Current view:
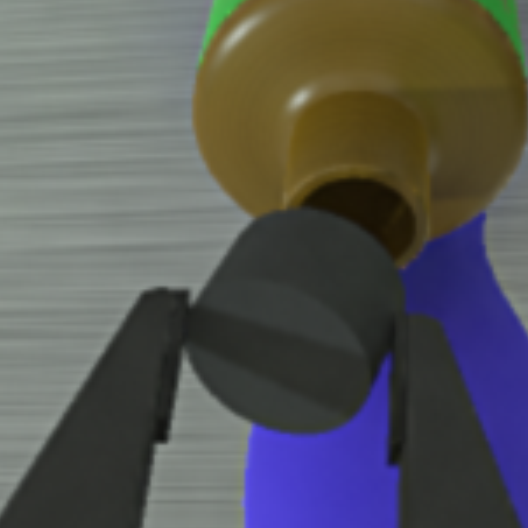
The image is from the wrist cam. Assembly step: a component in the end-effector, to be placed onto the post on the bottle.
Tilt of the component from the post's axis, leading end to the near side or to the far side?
far side
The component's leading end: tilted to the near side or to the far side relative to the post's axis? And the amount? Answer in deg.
far side, 3°
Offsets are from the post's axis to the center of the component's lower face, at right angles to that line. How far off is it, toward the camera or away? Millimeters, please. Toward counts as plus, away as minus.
-1.1 mm
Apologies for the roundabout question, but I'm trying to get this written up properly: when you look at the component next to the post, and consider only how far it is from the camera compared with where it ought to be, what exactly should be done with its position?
Move it closer to the camera
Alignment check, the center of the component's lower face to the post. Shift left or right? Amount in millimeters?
right, 4.1 mm
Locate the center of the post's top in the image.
(355, 226)
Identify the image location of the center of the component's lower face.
(317, 284)
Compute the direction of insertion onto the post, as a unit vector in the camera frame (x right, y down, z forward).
[0.03, -0.55, 0.83]
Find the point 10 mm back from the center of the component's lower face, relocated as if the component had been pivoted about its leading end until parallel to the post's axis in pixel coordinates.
(312, 343)
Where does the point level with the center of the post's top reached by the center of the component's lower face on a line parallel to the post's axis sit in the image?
(321, 230)
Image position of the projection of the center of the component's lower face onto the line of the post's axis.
(352, 280)
